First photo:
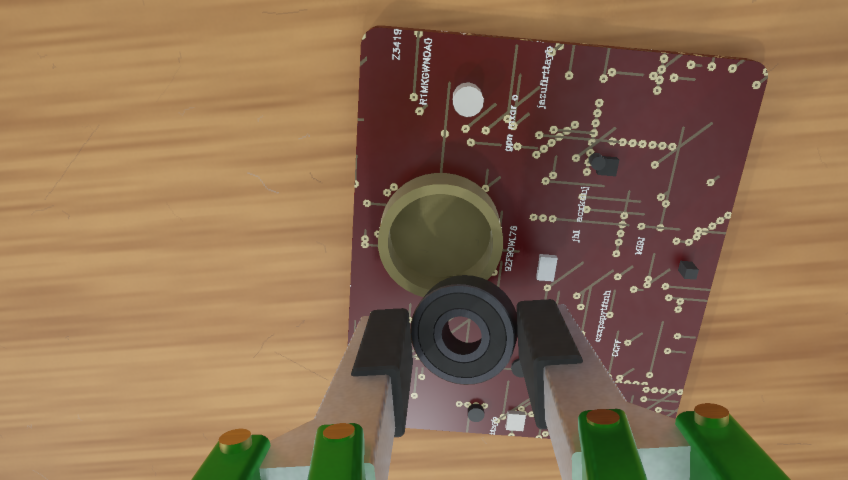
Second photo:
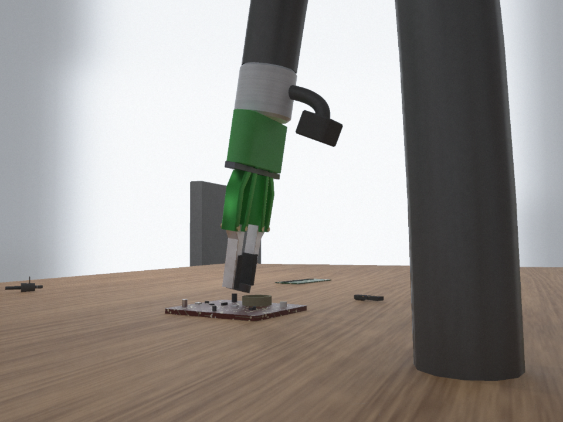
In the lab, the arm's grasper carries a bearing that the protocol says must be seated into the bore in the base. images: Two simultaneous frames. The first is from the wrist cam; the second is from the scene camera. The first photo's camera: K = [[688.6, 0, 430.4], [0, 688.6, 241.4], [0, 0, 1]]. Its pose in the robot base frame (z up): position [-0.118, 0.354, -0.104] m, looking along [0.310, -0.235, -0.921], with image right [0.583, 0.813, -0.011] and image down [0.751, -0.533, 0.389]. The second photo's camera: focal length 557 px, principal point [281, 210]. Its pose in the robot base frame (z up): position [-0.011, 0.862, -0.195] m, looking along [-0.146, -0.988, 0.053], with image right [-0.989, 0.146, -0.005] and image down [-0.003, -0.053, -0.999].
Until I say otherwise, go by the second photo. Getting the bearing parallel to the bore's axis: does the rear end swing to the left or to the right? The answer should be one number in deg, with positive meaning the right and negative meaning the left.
-14
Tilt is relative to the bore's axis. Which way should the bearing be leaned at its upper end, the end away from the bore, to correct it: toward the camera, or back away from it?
Toward the camera
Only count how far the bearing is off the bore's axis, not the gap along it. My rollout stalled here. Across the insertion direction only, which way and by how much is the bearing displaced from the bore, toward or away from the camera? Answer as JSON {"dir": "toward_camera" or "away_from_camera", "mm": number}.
{"dir": "away_from_camera", "mm": 4}
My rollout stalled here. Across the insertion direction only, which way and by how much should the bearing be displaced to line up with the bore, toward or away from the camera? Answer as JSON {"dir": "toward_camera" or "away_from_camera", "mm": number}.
{"dir": "toward_camera", "mm": 4}
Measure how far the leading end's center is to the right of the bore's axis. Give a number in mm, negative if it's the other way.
-19
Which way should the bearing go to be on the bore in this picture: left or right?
right
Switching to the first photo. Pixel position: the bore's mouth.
[440, 243]
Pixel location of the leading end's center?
[467, 324]
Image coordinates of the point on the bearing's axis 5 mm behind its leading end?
[463, 331]
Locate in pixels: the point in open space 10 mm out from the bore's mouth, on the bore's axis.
[440, 262]
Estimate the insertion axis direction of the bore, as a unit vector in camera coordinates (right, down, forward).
[0.01, -0.39, 0.92]
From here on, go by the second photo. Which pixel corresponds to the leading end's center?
[237, 290]
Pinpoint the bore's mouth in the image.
[257, 296]
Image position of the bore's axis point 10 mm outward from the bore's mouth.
[256, 285]
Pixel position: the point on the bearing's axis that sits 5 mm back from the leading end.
[239, 285]
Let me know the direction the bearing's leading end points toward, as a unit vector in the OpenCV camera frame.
[-0.23, 0.96, -0.18]
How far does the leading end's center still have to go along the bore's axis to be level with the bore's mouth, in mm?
5 mm
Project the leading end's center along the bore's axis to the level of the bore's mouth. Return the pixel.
[237, 295]
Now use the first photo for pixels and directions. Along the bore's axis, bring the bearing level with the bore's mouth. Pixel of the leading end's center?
[466, 313]
